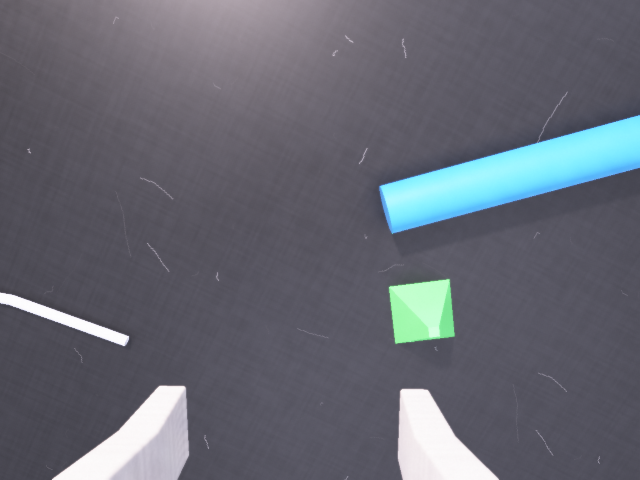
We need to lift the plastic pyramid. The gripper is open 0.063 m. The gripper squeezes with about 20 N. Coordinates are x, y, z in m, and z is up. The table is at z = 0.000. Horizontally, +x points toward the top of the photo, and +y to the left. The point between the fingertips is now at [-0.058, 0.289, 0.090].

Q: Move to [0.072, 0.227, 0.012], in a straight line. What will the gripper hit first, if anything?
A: Nothing
